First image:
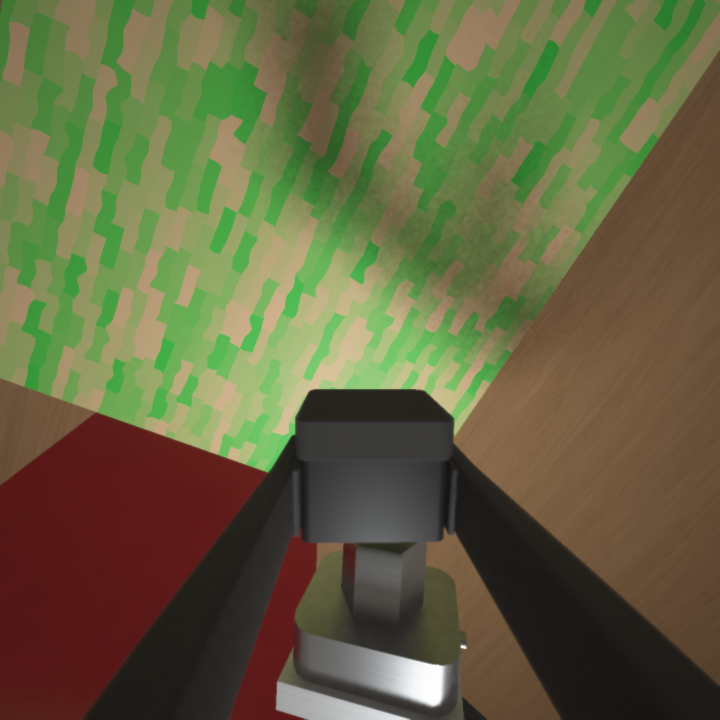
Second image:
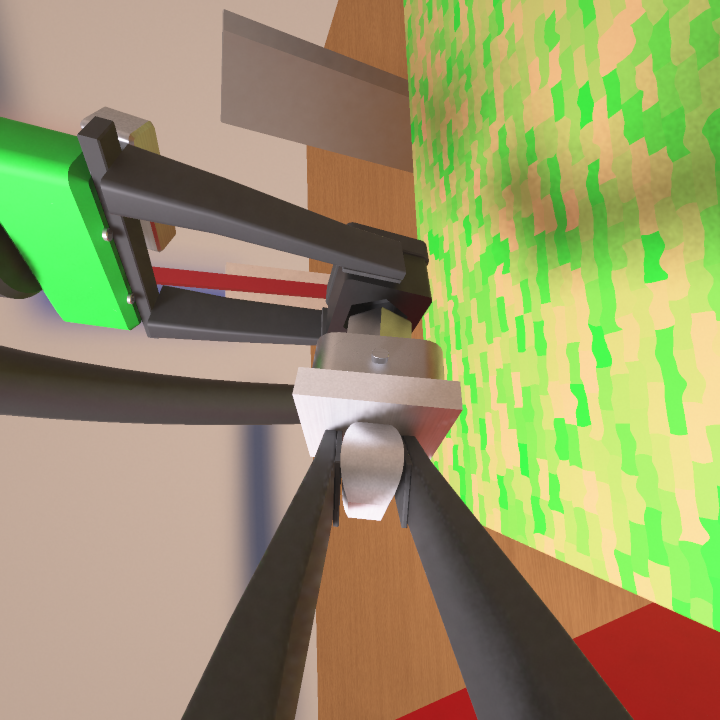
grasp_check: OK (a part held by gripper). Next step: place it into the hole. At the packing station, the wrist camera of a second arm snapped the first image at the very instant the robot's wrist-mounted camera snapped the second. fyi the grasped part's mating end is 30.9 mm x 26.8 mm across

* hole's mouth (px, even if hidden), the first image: [369, 506]
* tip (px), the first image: [384, 529]
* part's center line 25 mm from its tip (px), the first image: [381, 594]
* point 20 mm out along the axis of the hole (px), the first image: [368, 556]
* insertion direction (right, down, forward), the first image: [0.01, -0.99, -0.13]
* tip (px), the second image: [379, 329]
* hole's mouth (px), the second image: [374, 322]
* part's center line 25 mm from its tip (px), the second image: [375, 376]
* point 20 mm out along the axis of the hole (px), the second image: [375, 355]
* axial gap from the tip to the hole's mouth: 9.3 mm
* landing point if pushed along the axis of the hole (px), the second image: [378, 313]
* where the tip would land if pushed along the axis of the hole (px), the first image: [385, 506]
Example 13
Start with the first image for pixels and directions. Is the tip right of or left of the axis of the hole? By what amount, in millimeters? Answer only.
5.9 mm right
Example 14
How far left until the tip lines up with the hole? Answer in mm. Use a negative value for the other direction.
+5.9
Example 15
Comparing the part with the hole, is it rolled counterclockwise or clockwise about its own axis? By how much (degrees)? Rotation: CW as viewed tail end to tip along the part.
15° counterclockwise
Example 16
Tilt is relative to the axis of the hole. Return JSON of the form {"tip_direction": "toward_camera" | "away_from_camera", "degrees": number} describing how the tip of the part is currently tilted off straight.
{"tip_direction": "away_from_camera", "degrees": 4}
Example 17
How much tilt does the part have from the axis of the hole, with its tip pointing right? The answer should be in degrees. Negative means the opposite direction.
+2
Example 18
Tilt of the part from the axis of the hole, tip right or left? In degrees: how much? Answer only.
2° right
